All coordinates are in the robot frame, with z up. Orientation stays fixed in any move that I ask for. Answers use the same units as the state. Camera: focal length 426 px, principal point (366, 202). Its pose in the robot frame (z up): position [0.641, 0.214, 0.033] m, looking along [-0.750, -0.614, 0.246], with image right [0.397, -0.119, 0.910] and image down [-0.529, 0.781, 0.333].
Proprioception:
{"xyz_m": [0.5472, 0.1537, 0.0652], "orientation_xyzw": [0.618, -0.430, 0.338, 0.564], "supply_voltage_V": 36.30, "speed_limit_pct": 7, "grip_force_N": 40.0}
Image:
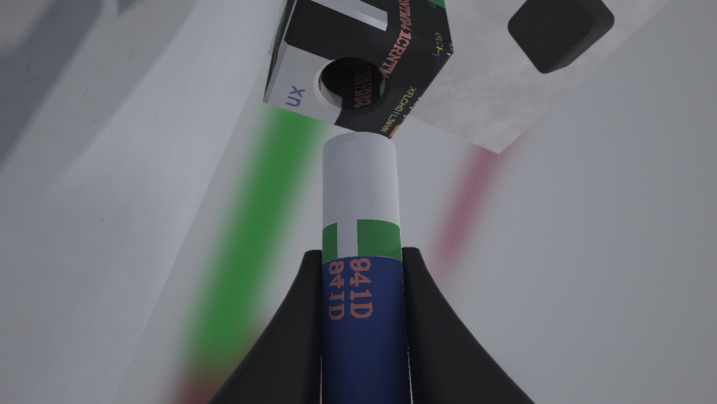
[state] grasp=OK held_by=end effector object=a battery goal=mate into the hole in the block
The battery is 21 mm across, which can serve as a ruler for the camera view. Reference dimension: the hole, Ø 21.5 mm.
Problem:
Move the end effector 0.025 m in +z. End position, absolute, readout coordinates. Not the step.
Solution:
[0.5472, 0.1537, 0.0902]

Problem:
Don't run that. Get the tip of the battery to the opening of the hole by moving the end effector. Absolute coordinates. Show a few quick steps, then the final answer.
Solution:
Now at [0.5472, 0.1537, 0.0652]
Move by [0.0003, -0.0242, -0.0062]
x: 0.5472 + 0.0003 = 0.5475
y: 0.1537 - 0.0242 = 0.1295
z: 0.0652 - 0.0062 = 0.0590
=> [0.5475, 0.1295, 0.0590]
